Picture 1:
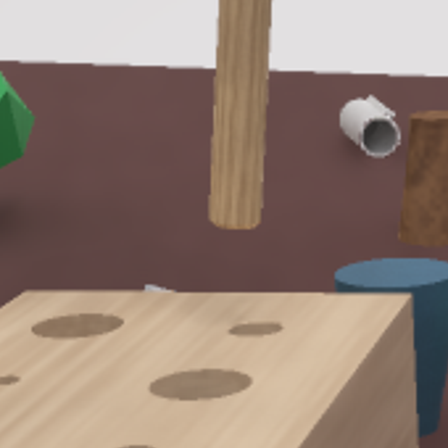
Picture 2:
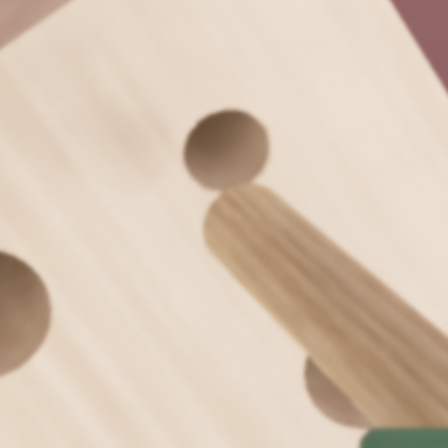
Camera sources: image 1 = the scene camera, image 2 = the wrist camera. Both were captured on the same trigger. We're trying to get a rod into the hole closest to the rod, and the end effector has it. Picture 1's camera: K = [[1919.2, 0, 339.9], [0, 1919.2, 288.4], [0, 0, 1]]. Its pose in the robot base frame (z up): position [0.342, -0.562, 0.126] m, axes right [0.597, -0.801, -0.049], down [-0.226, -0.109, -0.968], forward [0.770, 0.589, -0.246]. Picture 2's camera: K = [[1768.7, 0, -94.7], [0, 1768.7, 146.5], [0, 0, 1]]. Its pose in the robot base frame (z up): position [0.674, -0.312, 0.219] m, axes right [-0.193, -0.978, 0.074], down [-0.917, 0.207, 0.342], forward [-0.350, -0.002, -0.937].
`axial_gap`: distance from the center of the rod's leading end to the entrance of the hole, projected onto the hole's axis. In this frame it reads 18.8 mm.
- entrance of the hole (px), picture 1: [255, 328]
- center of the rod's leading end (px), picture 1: [234, 224]
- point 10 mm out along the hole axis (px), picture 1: [252, 274]
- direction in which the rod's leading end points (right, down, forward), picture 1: [-0.06, 0.97, 0.25]
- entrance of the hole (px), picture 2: [227, 151]
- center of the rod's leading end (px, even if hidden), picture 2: [242, 223]
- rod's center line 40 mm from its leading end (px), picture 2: [405, 373]
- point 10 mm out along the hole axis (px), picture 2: [249, 183]
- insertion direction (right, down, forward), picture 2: [-0.07, -0.34, 0.94]
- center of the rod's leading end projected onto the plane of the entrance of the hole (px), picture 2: [200, 159]
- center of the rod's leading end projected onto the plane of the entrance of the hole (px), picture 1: [241, 326]
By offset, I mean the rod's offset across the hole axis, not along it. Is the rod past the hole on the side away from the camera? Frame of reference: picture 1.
Yes
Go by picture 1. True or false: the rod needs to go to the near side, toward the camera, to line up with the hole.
True
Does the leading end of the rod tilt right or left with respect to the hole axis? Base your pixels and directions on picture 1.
left
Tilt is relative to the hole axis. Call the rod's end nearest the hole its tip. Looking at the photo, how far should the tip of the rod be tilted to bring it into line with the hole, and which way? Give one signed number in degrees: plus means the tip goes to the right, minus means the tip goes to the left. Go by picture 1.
6.3°
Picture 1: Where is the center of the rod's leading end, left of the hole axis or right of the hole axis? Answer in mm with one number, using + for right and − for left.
-3
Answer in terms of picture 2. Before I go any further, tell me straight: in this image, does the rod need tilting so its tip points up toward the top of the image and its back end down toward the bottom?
Yes
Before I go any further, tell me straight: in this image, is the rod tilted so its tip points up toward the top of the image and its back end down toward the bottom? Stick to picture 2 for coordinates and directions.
No
